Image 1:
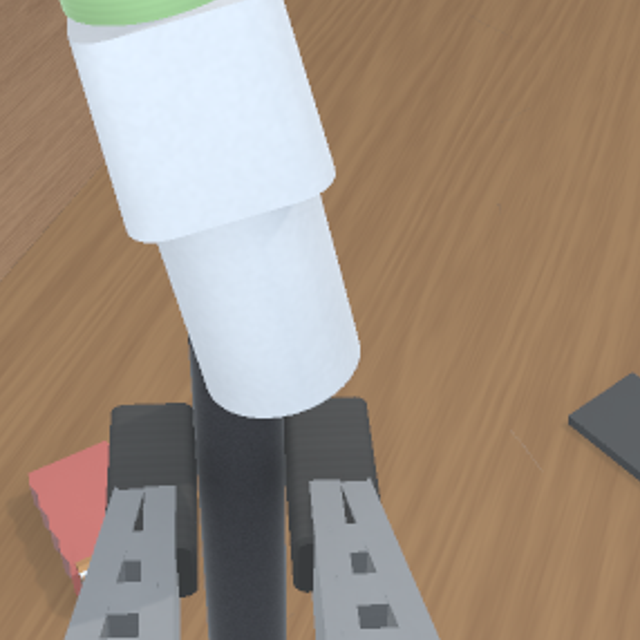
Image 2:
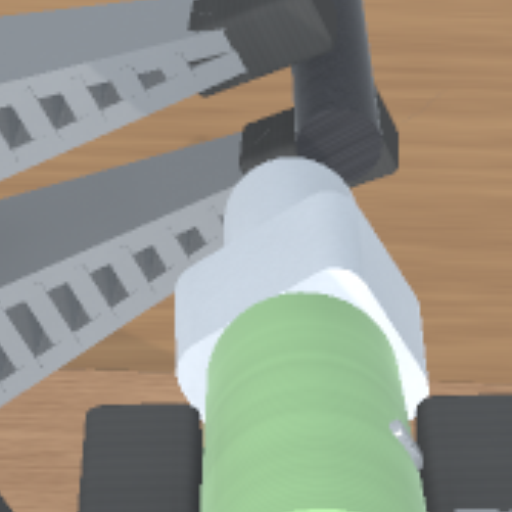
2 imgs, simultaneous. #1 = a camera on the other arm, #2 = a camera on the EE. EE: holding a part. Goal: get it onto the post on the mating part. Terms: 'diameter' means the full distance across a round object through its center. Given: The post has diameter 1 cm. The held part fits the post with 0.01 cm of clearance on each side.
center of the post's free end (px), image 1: (235, 335)
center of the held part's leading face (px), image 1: (282, 363)
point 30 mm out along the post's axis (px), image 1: (226, 96)
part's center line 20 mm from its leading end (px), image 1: (231, 195)
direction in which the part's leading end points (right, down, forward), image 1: [0.25, 0.85, 0.45]
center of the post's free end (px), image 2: (339, 146)
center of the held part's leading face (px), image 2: (291, 220)
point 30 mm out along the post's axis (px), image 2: (354, 305)
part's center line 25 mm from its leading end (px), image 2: (297, 307)
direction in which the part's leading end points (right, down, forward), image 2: [0.00, -0.21, 0.98]
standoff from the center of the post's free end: 4 mm
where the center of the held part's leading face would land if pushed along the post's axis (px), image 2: (290, 201)
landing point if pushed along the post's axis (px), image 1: (283, 392)

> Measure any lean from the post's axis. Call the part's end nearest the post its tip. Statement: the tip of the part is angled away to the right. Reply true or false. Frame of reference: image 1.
true

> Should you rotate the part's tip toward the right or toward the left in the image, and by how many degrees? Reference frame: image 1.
Toward the left, 12.7°

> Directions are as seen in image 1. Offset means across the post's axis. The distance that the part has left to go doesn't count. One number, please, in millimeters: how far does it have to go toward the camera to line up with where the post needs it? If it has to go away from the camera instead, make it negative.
-8 mm

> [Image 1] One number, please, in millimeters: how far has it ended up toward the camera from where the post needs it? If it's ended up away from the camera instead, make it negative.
+8 mm

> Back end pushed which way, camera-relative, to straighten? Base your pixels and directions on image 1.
Toward the camera.

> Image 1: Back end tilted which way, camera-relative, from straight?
Away from the camera.
